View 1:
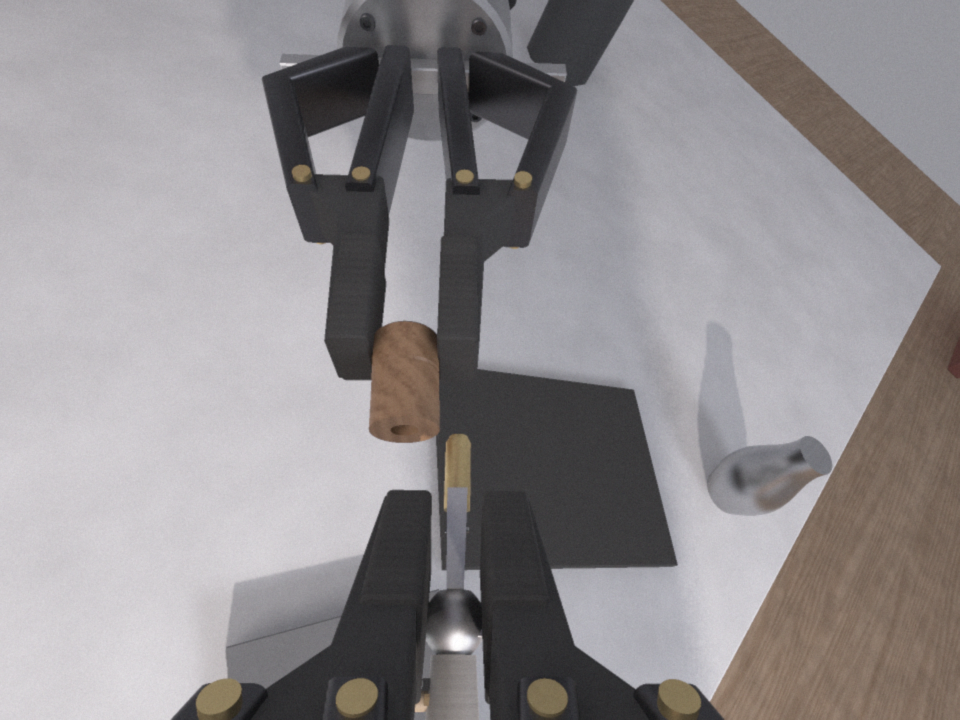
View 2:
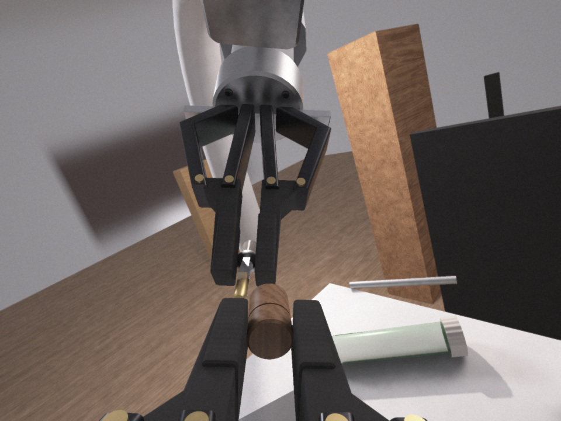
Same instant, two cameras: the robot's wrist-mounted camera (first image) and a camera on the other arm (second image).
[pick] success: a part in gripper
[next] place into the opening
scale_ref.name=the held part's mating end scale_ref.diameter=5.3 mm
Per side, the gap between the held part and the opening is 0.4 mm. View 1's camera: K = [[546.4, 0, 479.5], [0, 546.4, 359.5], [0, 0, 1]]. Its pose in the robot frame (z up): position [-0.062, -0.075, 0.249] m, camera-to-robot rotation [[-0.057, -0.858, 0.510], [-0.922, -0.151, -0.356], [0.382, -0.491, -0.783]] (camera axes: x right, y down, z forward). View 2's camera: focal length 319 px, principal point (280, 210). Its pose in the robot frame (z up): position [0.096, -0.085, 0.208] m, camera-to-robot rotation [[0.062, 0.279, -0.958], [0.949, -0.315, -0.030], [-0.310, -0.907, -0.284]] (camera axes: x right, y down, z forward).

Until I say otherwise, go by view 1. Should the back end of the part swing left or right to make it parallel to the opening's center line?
Right
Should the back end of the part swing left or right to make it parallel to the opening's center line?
Right
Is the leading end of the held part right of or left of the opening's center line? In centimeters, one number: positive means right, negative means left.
+1.17
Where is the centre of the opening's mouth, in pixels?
(404, 430)
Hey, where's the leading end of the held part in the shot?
(458, 437)
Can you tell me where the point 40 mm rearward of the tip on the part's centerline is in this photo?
(453, 644)
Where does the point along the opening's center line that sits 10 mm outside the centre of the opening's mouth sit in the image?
(403, 475)
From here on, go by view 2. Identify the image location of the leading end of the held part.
(239, 299)
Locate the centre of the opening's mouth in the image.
(268, 301)
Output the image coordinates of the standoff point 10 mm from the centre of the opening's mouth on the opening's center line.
(268, 288)
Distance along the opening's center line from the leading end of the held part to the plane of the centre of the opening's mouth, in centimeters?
0.18 cm
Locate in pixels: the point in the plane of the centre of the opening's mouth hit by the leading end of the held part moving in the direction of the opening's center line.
(238, 301)
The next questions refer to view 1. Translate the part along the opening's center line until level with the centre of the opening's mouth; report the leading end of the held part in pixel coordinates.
(458, 429)
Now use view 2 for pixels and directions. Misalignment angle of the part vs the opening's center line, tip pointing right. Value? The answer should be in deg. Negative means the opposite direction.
-3
